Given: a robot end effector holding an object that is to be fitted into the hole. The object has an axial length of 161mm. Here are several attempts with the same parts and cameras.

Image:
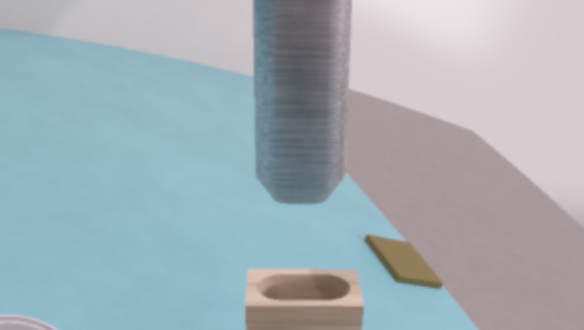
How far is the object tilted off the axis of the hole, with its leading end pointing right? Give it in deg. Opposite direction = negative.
0.0
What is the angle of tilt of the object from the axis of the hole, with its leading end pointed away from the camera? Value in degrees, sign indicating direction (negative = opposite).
0.3
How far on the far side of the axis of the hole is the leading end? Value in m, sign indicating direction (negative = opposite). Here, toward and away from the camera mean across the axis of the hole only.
0.000
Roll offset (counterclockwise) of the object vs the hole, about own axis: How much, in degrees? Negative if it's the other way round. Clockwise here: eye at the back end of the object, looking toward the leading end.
0.0
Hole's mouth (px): (303, 286)

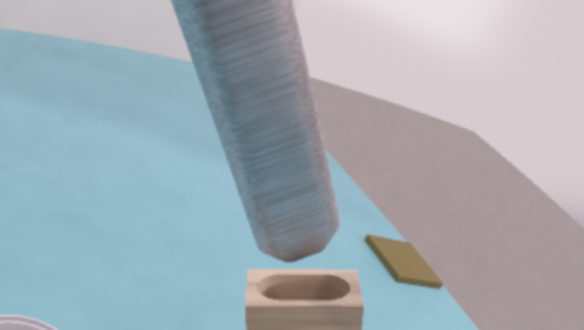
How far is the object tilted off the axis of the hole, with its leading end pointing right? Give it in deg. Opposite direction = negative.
11.0
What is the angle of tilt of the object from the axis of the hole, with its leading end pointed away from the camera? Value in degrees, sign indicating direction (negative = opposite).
20.9
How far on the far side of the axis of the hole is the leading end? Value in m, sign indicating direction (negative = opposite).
0.000
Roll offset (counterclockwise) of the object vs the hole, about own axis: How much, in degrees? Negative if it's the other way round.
15.2
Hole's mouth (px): (303, 286)

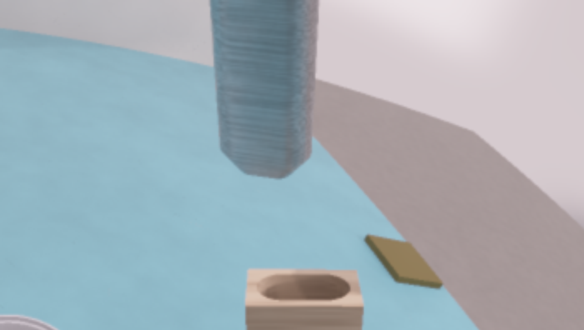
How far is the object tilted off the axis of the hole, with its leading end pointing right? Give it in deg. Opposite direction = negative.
-0.6
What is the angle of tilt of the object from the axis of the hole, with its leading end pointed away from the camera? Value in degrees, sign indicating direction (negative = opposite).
21.7
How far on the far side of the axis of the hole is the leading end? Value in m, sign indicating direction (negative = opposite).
0.000
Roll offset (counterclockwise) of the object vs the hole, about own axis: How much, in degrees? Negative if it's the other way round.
-12.3
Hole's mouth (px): (303, 286)

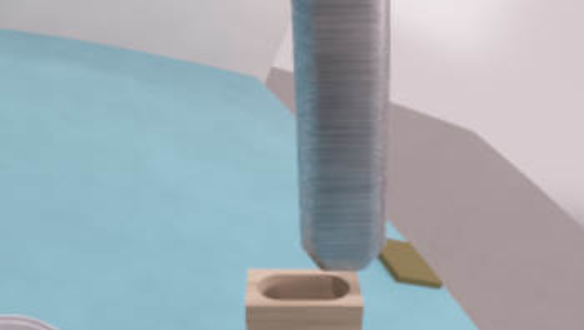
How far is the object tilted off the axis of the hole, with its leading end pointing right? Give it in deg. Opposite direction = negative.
2.6
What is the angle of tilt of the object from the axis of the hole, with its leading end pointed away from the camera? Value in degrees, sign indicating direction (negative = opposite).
0.9
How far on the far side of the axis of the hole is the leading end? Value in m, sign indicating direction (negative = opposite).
0.000
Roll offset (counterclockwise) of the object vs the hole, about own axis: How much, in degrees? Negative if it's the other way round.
0.0
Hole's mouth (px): (303, 286)

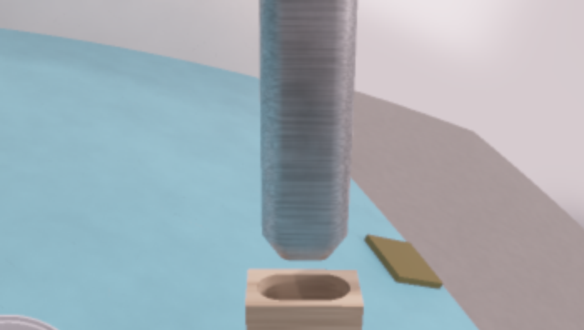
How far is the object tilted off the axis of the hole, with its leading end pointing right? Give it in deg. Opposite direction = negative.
0.0
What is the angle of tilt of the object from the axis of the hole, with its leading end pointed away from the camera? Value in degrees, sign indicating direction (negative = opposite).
0.0
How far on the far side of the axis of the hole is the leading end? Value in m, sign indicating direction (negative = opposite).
0.000
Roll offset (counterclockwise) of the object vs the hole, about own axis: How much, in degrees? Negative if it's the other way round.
0.0
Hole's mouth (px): (303, 286)
